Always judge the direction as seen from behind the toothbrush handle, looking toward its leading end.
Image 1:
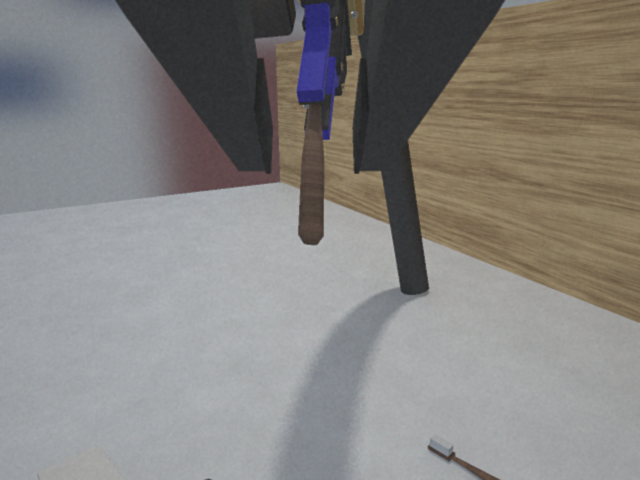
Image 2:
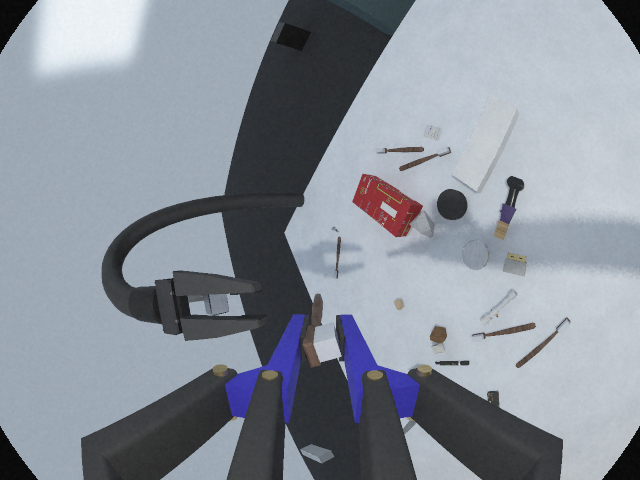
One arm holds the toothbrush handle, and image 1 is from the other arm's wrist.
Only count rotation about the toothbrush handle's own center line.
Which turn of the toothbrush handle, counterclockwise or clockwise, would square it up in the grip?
clockwise
